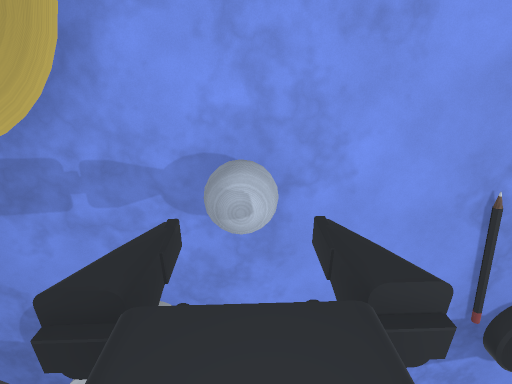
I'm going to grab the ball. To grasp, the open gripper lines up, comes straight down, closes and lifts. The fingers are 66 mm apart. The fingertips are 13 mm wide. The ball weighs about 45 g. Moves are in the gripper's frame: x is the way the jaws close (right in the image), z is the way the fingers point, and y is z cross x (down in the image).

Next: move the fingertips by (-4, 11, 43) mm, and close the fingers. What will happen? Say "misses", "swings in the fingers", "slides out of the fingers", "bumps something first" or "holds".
slides out of the fingers

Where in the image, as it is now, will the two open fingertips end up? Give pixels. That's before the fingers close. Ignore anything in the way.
(190, 212) and (291, 211)

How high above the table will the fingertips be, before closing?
43 mm

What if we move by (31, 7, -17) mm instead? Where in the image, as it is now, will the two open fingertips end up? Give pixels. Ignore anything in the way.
(244, 264) and (387, 260)

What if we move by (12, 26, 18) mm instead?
(211, 254) and (322, 252)

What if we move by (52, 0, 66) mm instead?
(272, 183) and (362, 182)

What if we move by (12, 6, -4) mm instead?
(205, 247) and (338, 244)

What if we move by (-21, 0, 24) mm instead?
(153, 211) and (268, 209)

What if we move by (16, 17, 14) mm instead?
(217, 245) and (332, 243)

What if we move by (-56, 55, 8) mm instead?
(97, 307) and (209, 304)

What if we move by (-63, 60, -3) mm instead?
(79, 329) and (197, 325)
